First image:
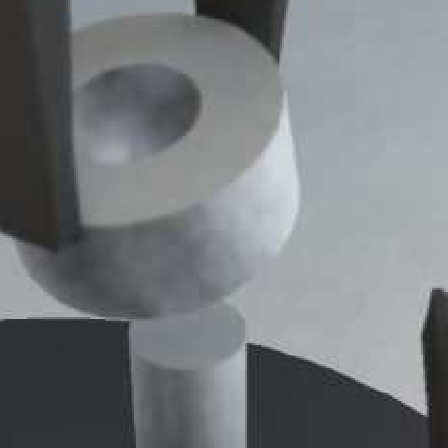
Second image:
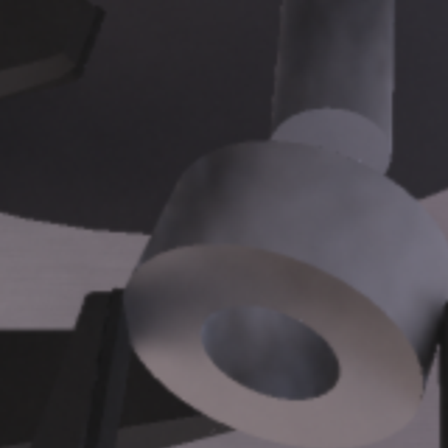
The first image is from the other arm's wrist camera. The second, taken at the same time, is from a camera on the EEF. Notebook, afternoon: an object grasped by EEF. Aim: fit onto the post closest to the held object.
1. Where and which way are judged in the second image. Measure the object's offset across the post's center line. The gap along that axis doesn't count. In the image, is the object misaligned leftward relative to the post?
Yes
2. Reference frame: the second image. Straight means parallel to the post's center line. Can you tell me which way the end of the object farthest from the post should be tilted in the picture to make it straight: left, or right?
Right
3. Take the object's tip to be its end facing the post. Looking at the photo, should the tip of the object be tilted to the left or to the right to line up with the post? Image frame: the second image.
To the left.
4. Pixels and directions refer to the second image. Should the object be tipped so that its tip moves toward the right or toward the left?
Its tip should move toward the left.
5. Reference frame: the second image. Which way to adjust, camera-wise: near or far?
Far.
